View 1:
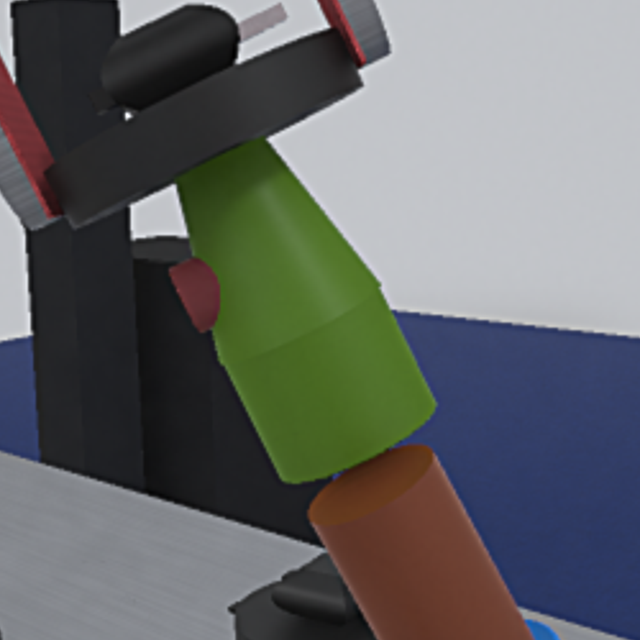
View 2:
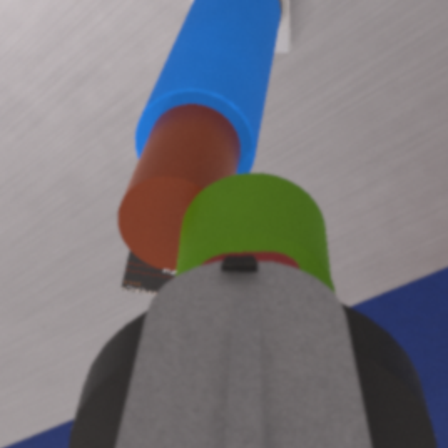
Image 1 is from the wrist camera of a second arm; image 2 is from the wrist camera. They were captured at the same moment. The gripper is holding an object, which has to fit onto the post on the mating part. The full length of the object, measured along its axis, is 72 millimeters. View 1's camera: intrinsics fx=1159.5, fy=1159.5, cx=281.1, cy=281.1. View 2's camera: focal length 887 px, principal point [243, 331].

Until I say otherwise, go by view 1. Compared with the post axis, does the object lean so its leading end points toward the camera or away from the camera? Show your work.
If it were straight, the object would be seen about 72° from end-on
It's seen about 76° from end-on
Its back end leans 76 - 72 = 4° away from the camera, so its leading end points toward the camera
Answer: toward
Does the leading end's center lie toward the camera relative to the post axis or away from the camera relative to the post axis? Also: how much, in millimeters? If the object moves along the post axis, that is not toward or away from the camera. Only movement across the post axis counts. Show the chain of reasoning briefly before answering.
View 1: leading end at [358, 440], post at [370, 483]
View 2: leading end at [253, 236], post at [170, 225]
Let g be the gap along the axis, d the offset away from view 1's camera, and s the offset to the right in view 1
s ≈ 1.6 mm
In view 1 it looks 6.8 mm out along the axis: 0.94 g + 0.35 d = 6.8
In view 2 it looks 15.6 mm across the axis (right is positive): 0.94 d + 0.35 s = 15.6
Solving: g = 1.3 mm, d = 16.0 mm
Answer: away, 16.0 mm
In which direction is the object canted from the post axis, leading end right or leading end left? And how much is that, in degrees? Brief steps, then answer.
Leading end at [358, 440]
50 mm back along its center line: [219, 157]
If it were straight, that would be at [206, 164]
The difference has a component of 14.9 px right
At about 6.48 px/mm, that's 14.9 / 6.48 = 2.3 mm
Its back end leans asin(2.3 / 50) = 3° that way, so its leading end points left
Answer: left, 3°
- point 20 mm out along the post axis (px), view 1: [305, 367]
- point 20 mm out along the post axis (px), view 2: [152, 282]
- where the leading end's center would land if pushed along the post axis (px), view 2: [254, 232]
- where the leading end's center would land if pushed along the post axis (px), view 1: [362, 447]
